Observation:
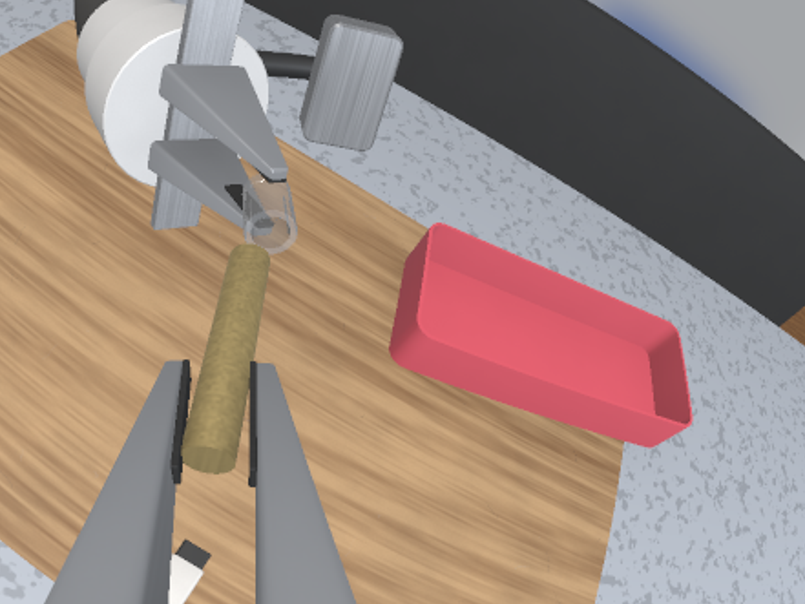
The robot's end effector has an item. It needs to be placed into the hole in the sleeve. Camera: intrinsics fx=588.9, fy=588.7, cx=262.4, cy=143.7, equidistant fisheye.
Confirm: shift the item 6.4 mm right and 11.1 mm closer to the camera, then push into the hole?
Not yet. That move goes the wrong way. Swing the item's rear end 10° right and 3° closer to the camera, pivoting on its tip. Shift the item 6.4 mm right and 11.1 mm farther from the camera. Then slide it straight in.
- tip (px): [249, 259]
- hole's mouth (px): [270, 232]
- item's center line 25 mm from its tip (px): [234, 331]
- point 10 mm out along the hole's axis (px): [272, 252]
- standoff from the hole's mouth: 27.5 mm
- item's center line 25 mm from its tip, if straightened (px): [253, 326]
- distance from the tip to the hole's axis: 12.8 mm
